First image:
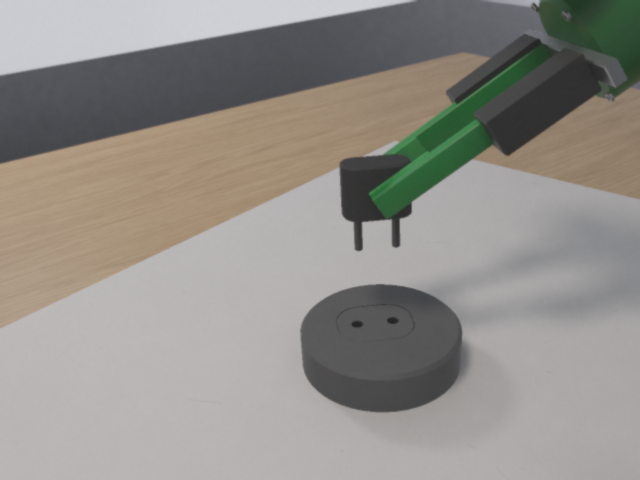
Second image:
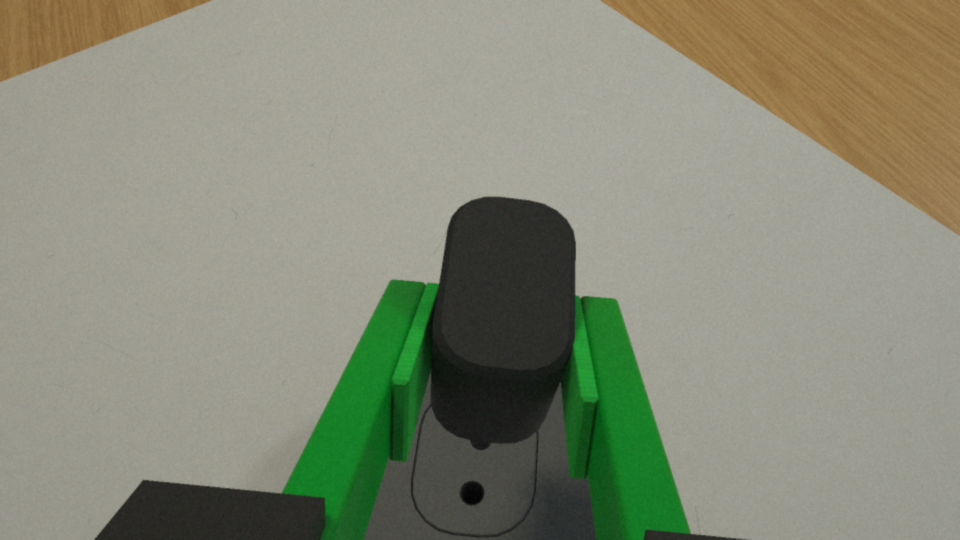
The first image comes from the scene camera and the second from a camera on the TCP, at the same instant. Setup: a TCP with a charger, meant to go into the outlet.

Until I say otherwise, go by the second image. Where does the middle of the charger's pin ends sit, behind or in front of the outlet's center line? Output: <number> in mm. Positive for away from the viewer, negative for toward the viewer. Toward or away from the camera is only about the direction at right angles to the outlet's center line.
-3.1

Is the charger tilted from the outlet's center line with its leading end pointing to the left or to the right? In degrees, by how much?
Left, 6°

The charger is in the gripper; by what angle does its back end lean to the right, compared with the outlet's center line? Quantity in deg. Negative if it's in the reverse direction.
6

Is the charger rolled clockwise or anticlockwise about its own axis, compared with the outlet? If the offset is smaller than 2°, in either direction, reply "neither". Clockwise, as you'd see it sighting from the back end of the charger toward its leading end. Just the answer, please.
neither

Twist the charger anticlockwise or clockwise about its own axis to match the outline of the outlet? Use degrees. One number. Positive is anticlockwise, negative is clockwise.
-1

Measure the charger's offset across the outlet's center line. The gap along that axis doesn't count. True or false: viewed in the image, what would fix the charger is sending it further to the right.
False

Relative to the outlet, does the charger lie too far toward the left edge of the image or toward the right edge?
It lies too far toward the right edge.

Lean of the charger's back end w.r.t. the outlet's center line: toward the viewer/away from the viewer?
Toward
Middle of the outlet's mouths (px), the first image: (375,322)
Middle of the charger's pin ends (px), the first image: (377,248)
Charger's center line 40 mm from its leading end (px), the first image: (375,171)
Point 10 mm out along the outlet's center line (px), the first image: (374,306)
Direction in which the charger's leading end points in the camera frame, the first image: [0.06, 0.93, 0.37]
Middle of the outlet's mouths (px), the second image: (475,457)
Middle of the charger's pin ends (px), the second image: (484,397)
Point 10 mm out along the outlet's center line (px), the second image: (474,442)
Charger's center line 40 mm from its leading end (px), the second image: (505,294)
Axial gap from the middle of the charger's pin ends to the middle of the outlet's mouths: 42.3 mm
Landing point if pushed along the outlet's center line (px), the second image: (489,467)
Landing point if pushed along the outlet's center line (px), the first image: (378,317)

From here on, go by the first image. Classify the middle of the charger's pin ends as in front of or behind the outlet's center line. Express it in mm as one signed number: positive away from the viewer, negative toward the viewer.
4.1

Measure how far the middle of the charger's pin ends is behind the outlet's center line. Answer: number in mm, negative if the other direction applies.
4.1
